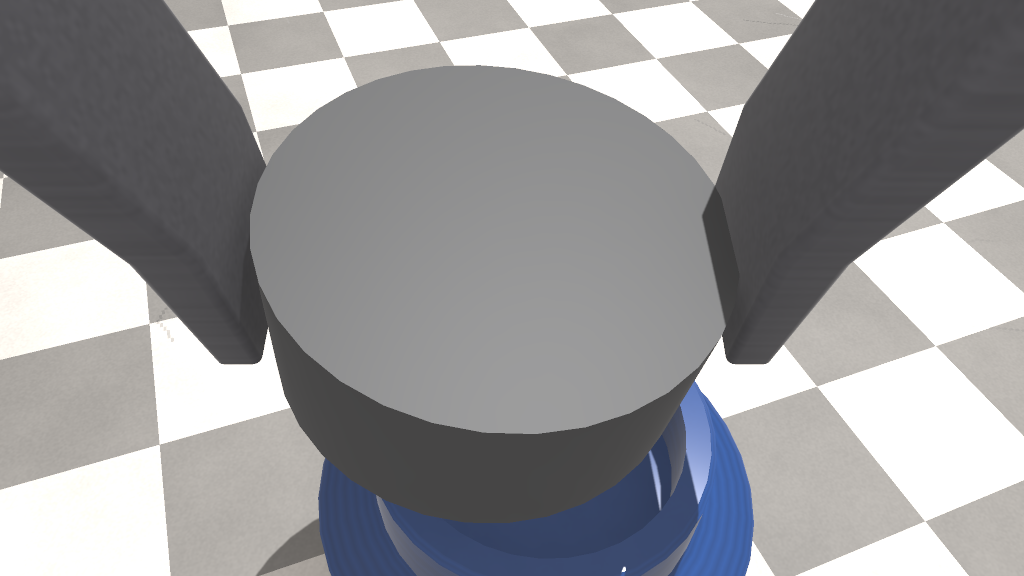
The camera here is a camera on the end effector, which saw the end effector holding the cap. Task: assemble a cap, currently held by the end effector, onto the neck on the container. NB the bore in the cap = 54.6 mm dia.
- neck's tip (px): (543, 419)
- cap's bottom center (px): (483, 327)
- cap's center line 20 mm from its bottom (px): (499, 236)
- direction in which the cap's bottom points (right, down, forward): [-0.12, 0.61, 0.78]
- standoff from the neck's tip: 0.0156 m
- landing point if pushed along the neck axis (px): (483, 390)
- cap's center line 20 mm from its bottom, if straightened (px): (484, 224)
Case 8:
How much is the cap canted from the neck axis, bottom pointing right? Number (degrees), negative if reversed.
-5
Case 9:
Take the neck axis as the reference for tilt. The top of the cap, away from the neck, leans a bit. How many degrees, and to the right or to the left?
5° to the right
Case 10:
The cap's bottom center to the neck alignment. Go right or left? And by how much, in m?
right, 0.0097 m
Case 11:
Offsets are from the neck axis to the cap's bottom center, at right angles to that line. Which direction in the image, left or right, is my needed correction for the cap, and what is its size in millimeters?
Right, 9.7 mm
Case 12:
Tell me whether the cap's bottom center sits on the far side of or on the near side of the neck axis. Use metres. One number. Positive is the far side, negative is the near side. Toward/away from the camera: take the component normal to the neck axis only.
+0.0047
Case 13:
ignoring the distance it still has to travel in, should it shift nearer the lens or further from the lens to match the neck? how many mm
nearer the lens, 4.7 mm
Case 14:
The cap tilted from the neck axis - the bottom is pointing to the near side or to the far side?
far side
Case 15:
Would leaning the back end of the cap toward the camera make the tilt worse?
Yes
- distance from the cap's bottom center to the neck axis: 0.0108 m
